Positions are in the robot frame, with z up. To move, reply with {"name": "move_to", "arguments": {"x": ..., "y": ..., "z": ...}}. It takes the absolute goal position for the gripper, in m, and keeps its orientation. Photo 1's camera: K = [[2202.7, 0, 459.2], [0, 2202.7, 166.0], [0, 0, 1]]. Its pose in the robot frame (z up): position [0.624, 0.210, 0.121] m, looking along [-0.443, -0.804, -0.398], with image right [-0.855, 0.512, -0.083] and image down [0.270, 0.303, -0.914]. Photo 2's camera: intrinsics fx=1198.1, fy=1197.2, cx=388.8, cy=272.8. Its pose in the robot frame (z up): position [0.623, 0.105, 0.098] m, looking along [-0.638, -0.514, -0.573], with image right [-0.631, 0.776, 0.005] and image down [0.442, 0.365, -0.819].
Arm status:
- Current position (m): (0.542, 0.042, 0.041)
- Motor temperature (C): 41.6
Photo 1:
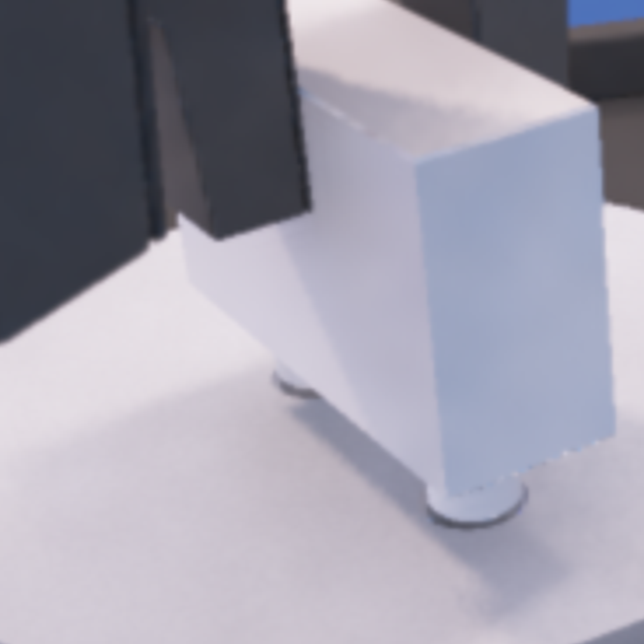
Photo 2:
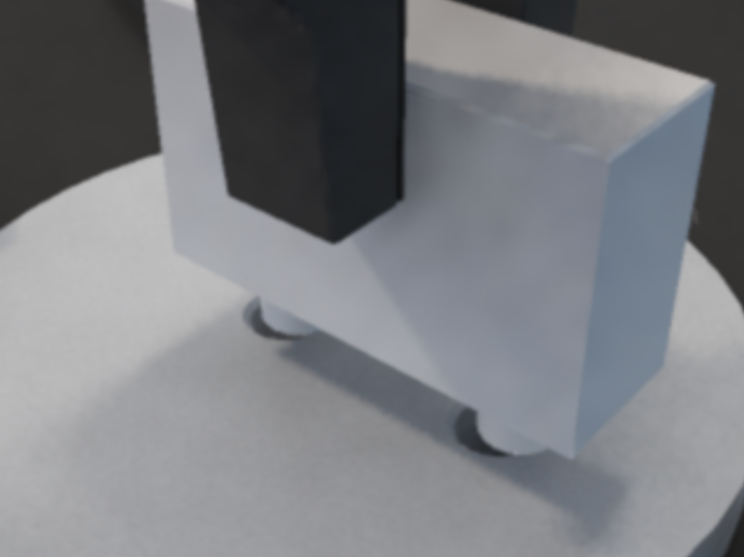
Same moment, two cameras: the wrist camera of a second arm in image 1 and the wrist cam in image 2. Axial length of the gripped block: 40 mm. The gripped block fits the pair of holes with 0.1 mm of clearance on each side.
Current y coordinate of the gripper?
0.042
